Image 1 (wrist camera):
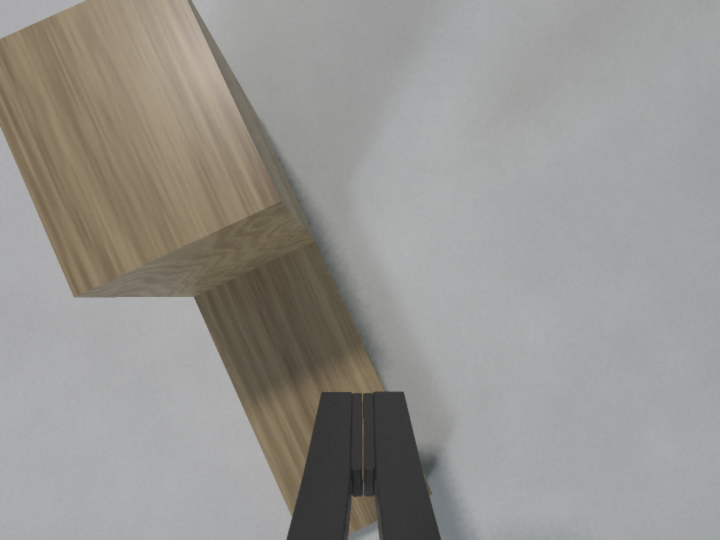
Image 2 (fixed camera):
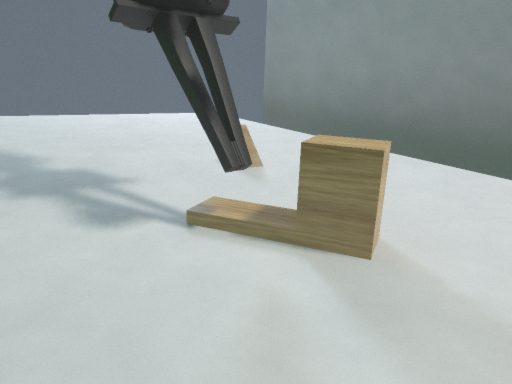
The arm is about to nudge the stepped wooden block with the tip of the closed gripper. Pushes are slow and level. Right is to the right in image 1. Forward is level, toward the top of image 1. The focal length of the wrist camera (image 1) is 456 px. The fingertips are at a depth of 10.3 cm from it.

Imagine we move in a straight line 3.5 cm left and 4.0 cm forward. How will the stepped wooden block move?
It slides along with almost no turn.
